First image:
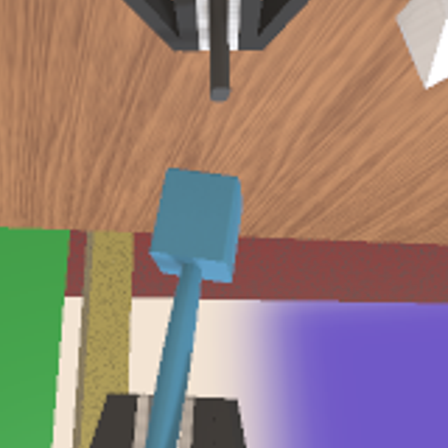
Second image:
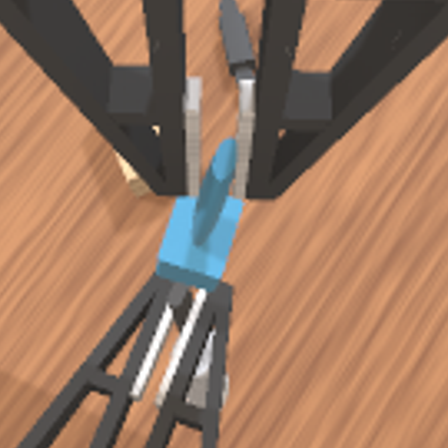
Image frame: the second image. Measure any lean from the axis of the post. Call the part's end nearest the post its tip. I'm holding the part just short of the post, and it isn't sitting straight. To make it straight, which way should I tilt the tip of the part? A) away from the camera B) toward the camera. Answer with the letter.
B
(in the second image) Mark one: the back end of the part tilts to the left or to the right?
right
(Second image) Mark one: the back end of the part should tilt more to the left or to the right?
left
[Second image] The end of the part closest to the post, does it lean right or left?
It leans left.
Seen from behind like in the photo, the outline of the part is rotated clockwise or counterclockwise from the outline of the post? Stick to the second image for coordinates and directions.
counterclockwise
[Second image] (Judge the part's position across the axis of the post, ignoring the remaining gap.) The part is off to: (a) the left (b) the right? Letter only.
b
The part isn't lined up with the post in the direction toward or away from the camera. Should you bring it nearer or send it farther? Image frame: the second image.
Nearer
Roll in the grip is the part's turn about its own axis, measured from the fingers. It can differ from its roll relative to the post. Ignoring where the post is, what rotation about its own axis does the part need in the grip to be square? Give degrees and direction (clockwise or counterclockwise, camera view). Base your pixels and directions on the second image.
14.6° counterclockwise
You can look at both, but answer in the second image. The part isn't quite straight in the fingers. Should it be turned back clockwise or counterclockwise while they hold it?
It should be turned back counterclockwise, 14.6 degrees.
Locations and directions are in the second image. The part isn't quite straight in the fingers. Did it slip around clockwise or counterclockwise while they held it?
It slipped around clockwise, 14.6 degrees.
